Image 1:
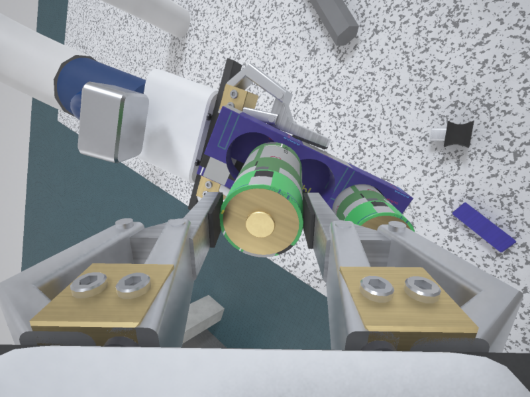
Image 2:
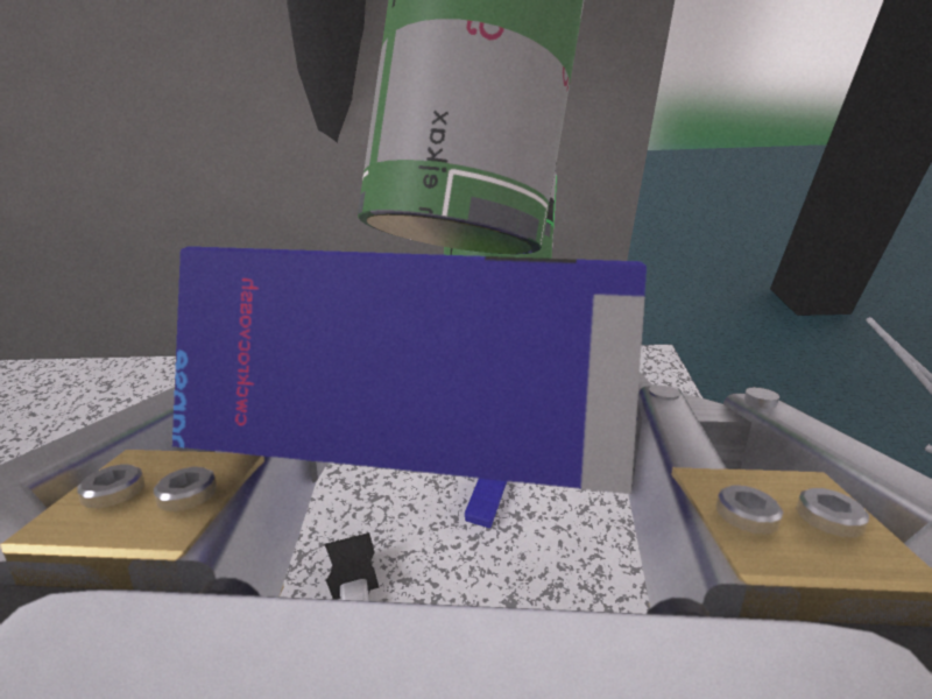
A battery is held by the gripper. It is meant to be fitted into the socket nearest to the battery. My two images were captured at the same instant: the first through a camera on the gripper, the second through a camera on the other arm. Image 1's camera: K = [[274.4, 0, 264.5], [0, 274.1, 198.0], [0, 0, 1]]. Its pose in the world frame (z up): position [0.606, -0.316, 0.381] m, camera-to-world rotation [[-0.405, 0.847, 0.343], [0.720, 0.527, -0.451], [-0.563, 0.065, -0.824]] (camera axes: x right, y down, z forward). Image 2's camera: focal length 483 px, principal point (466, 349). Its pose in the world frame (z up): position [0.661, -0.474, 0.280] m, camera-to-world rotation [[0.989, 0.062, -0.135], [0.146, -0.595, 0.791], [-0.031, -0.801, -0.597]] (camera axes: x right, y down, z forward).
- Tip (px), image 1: (273, 169)
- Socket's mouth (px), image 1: (253, 160)
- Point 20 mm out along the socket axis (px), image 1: (250, 168)
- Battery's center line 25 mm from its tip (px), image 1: (269, 186)
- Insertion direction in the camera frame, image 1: [0.04, -0.36, 0.93]
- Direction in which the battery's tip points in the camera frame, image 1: [0.11, -0.44, 0.89]
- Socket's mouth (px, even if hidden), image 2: (446, 286)
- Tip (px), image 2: (449, 236)
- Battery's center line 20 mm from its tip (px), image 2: (467, 123)
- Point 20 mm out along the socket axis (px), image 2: (454, 155)
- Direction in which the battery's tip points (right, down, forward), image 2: [-0.16, 0.98, 0.07]
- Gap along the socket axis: 10 mm
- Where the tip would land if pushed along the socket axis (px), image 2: (446, 293)
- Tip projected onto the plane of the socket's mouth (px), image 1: (273, 165)

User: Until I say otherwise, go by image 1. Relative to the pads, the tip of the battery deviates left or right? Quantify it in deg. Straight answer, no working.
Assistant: 5° right

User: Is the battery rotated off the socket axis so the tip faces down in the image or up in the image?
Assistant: Up

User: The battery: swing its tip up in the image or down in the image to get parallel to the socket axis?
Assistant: Down

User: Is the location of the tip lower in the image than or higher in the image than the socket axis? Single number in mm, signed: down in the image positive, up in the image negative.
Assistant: 3

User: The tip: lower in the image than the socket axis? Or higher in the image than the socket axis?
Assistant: Lower

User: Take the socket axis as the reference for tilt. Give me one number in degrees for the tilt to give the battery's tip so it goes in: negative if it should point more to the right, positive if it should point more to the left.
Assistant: +4°

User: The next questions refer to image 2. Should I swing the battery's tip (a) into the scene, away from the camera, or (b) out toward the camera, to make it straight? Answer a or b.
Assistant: b

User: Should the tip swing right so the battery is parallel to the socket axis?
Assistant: Yes

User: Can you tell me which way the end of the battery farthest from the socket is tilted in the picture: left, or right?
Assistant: Right
